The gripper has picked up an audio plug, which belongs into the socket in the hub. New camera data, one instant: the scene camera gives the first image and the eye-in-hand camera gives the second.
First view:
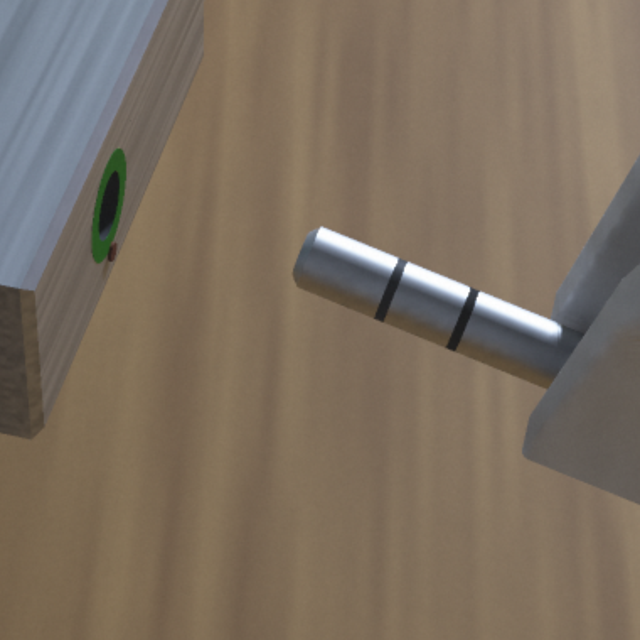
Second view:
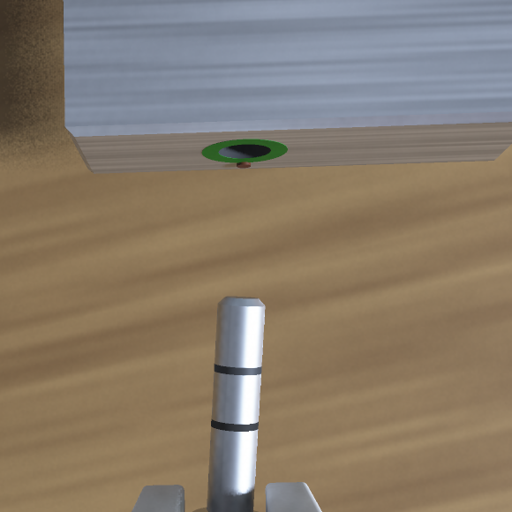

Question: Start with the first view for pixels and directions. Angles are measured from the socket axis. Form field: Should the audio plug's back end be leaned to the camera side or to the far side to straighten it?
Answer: The back end should be leaned 4° to the camera side.
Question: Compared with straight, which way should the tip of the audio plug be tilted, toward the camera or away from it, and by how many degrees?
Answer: Away from the camera, 4°
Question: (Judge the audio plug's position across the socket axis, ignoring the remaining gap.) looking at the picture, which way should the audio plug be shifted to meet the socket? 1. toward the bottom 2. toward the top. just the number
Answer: 2
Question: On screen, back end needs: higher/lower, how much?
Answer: Higher, 11°
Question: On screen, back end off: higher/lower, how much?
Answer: Lower, 11°
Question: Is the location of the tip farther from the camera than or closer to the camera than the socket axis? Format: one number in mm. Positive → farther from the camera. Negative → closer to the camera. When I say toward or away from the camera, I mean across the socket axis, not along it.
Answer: -0.5
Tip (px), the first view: (300, 253)
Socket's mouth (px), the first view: (108, 205)
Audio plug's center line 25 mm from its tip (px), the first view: (539, 350)
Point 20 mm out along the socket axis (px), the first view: (305, 245)
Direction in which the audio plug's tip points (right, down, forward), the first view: [-0.92, -0.38, 0.04]
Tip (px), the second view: (241, 297)
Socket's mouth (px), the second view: (244, 151)
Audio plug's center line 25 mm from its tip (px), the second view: (231, 481)
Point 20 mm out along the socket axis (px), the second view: (248, 298)
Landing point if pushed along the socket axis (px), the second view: (237, 151)
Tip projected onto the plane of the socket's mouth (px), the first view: (106, 213)
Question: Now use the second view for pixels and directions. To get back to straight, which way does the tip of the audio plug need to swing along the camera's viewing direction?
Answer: Away from the camera
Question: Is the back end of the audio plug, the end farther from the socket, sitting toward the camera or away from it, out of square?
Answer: Away from it
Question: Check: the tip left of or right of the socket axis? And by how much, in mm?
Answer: Left, 0.9 mm
